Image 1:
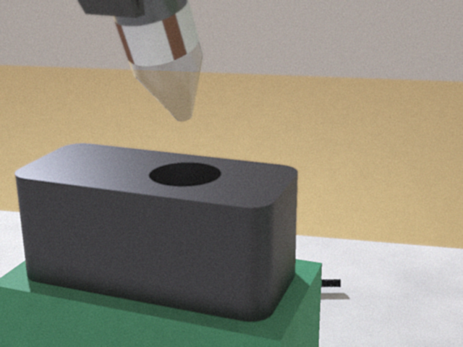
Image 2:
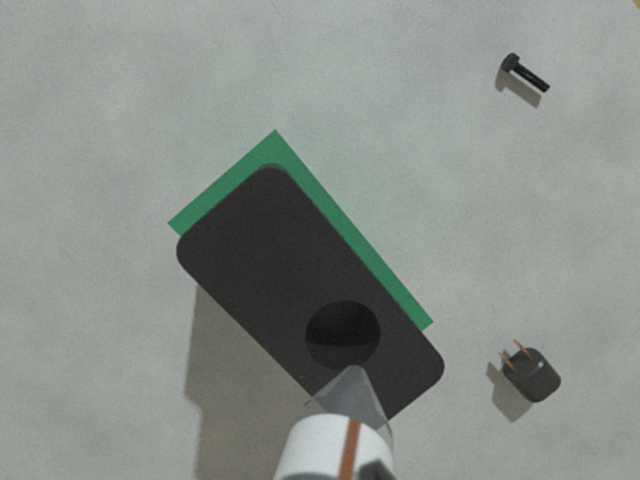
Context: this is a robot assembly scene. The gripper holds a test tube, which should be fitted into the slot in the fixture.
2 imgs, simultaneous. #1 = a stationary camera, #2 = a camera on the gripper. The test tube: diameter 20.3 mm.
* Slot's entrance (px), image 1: [185, 173]
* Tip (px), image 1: [184, 116]
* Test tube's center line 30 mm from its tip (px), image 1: [155, 24]
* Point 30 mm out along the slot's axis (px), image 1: [182, 76]
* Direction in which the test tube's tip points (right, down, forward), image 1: [0.22, 0.78, 0.59]
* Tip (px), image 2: [355, 373]
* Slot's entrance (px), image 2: [343, 336]
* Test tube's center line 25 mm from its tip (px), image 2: [336, 464]
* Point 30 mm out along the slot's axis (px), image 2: [367, 401]
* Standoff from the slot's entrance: 18 mm
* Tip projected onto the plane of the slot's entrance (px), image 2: [342, 338]
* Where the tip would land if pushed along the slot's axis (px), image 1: [186, 174]

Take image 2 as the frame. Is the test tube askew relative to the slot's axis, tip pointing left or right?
Right

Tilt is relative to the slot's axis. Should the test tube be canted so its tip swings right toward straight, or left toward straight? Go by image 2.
Left

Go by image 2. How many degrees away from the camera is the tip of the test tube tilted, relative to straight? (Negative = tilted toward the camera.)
-2°

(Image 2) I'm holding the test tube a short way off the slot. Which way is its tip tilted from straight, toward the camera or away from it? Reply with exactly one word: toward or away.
toward

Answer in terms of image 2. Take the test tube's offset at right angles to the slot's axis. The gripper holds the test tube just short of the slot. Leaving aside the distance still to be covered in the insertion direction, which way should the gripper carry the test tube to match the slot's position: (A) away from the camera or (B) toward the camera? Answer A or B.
B

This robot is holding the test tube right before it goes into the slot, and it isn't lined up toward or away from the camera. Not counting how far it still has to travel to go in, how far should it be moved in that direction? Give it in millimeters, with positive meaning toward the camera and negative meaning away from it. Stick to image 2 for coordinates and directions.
+1 mm
